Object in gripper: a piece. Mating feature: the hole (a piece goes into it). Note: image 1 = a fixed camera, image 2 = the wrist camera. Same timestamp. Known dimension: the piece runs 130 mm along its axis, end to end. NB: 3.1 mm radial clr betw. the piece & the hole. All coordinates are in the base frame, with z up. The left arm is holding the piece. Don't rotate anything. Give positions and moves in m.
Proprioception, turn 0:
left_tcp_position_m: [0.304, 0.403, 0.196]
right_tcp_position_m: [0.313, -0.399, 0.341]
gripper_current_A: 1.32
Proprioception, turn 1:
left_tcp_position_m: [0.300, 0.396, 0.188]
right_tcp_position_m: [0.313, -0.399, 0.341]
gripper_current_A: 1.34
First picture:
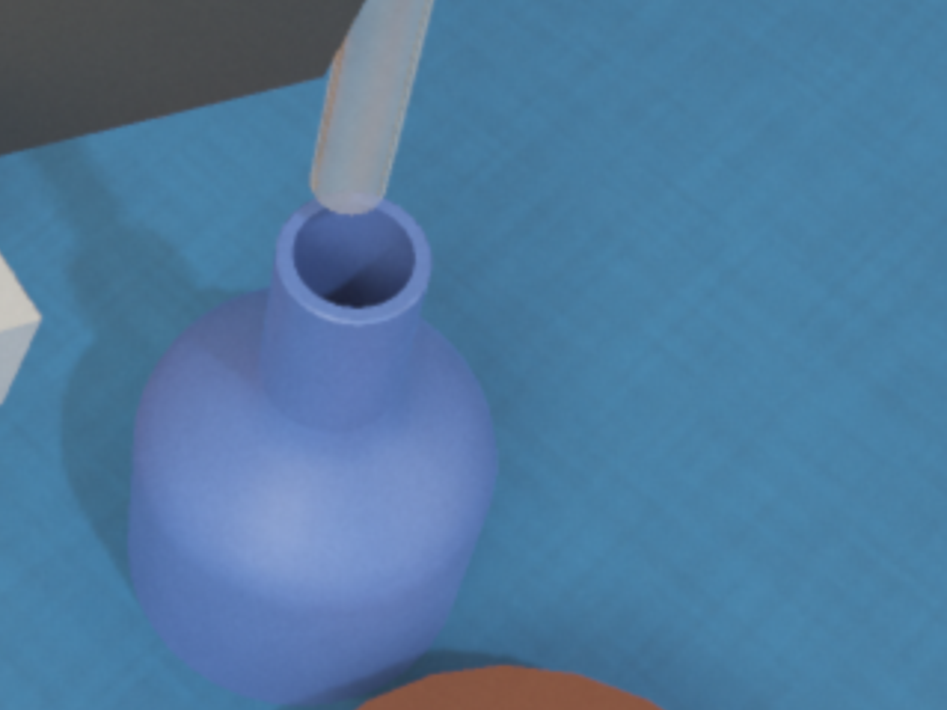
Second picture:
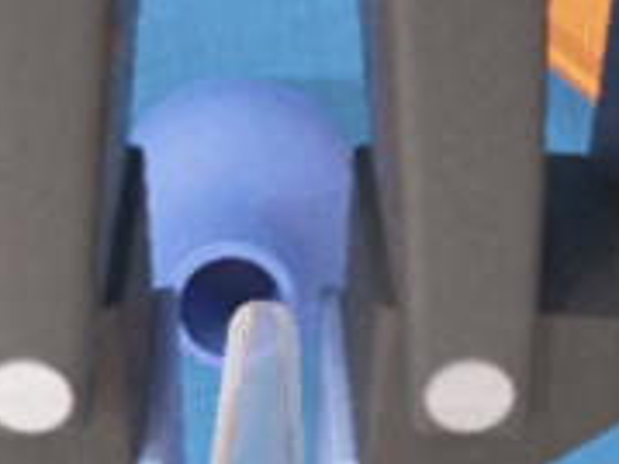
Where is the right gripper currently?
[0.313, -0.399, 0.341]
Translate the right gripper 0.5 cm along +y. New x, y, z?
[0.313, -0.394, 0.341]
